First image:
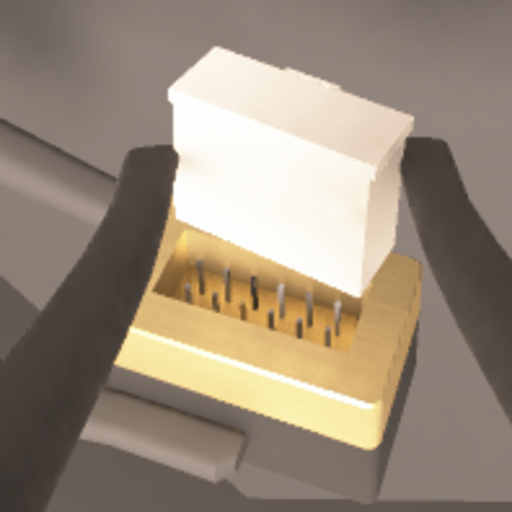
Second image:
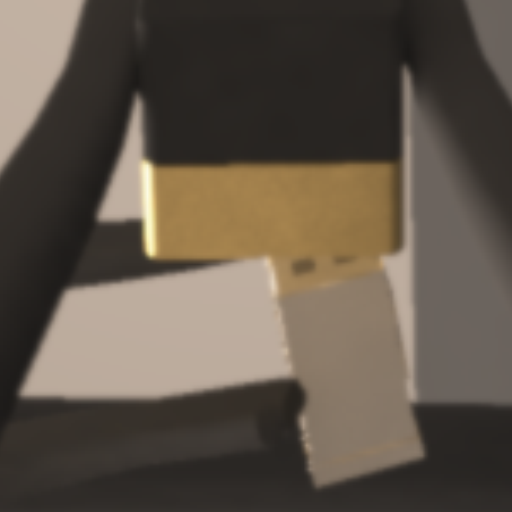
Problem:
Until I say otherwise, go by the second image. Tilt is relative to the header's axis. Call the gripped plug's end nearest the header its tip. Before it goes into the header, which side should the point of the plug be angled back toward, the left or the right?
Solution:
It should be angled back toward the right.
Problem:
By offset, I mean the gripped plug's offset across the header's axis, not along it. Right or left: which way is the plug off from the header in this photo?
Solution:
It's off to the right.
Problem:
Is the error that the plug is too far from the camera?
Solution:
Yes
